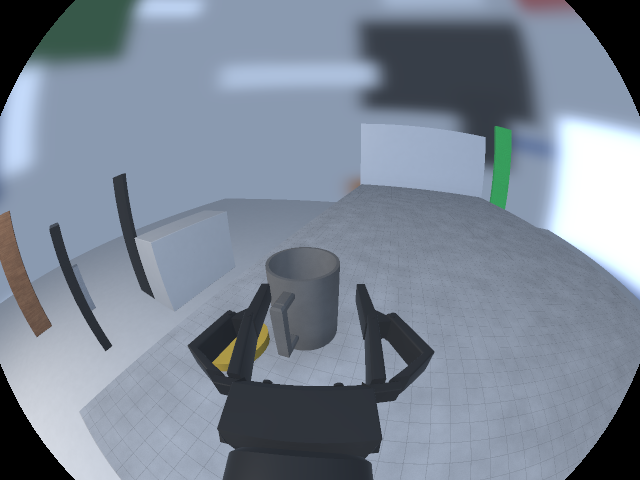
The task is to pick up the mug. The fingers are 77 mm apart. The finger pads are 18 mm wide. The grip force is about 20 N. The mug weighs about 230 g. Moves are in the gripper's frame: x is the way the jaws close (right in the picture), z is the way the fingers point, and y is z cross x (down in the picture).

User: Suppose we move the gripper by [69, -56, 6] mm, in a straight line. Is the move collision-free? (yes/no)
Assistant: no
